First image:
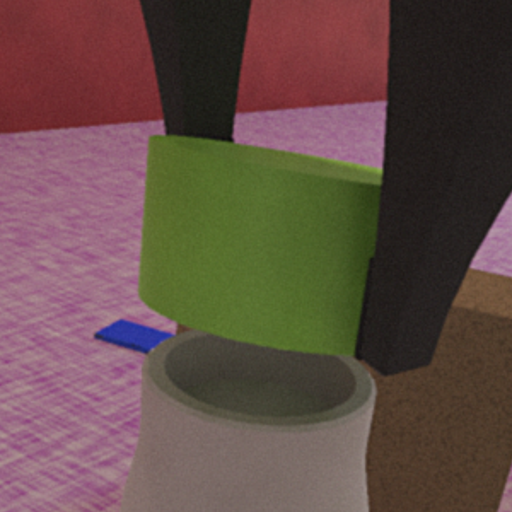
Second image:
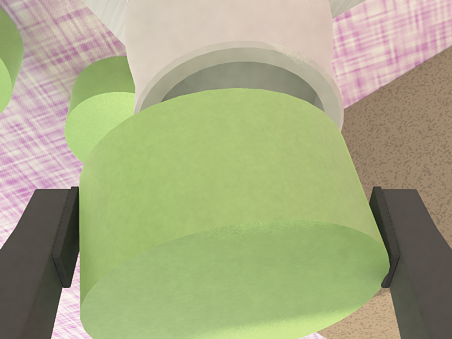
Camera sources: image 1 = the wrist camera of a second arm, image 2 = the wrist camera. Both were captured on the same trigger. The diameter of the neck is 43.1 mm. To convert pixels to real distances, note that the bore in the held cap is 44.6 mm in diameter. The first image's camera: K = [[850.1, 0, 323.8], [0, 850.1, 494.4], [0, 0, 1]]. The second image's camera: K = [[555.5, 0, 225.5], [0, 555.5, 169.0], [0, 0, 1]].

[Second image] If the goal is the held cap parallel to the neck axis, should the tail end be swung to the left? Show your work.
Leading end at [215, 183]
20 mm back along its center line: [233, 280]
If it were straight, that would be at [221, 274]
The difference has a component of 12.0 px to the right
At about 6.1 px/mm, that's 12.0 / 6.1 = 2.0 mm
Its tail end leans asin(2.0 / 20) = 6° that way, so its leading end points to the left
Answer: yes
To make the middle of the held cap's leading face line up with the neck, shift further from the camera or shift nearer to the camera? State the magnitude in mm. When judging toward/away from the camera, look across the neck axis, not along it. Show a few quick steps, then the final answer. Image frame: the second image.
The second image: leading end at [215, 183], neck at [239, 132]
The first image: leading end at [285, 312], neck at [261, 370]
Let g be the gap along the axis, d the offset away from the second image's camera, and s the offset to the right in the second image
s ≈ -5.4 mm
In the second image it looks 8.8 mm out along the axis: 0.69 g + 0.73 d + 0.03 s = 8.8
In the first image it looks 3.0 mm across the axis (right is positive): 0.79 d - 0.61 s = 3.0
Solving: g = 13.4 mm, d = -0.4 mm
Answer: 0.4 mm further
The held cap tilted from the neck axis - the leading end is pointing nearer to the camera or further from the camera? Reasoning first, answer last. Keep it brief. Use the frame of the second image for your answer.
If it were straight, the held cap would be seen about 48° from end-on
It's seen about 55° from end-on
Its tail end leans 55 - 48 = 7° further from the camera, so its leading end points nearer to the camera
Answer: nearer
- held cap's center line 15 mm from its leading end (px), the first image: [298, 221]
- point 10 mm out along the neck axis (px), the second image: [243, 168]
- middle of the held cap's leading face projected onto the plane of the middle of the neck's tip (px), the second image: [212, 133]
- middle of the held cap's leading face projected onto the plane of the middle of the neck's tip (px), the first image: [277, 383]
